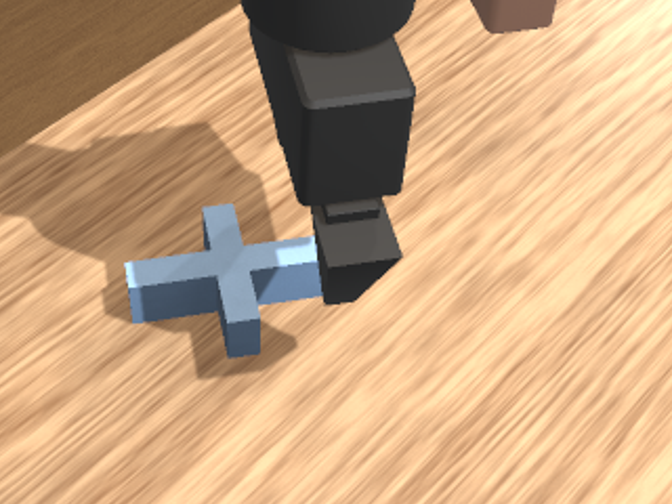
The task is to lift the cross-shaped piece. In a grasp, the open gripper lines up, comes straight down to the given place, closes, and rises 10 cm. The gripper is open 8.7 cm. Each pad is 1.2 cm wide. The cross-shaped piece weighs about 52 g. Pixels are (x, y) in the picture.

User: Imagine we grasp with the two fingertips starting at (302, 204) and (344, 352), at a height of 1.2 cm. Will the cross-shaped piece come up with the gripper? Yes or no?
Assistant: Yes
